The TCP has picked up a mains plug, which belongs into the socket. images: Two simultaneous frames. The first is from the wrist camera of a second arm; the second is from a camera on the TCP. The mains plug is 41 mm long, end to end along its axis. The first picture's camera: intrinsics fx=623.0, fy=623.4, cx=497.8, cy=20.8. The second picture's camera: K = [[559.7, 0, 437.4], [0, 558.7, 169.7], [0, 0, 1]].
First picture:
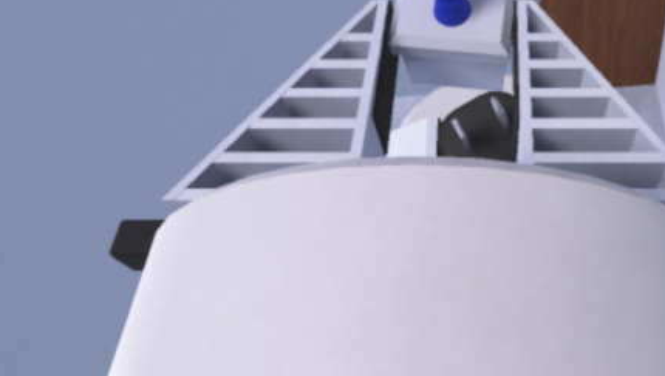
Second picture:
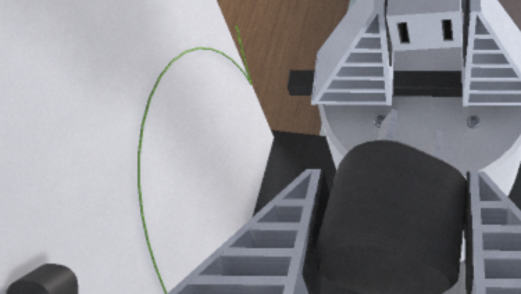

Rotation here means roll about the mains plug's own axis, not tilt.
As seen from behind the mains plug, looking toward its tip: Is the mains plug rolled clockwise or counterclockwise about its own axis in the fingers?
Clockwise
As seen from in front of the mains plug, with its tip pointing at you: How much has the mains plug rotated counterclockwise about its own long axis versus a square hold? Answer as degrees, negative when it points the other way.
+30
